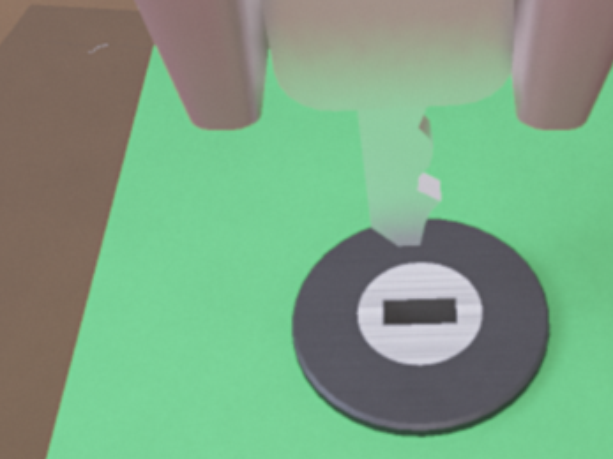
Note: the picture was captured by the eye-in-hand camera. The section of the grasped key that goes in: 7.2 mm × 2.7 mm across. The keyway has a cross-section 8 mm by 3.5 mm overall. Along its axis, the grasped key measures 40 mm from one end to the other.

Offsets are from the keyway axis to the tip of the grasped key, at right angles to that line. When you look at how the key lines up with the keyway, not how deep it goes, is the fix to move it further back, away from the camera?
No
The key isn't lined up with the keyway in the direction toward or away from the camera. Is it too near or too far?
Too far
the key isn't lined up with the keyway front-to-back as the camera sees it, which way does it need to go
forward, toward the camera
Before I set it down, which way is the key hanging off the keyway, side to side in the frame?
Left
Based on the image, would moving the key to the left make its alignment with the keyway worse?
Yes
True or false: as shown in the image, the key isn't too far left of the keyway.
False
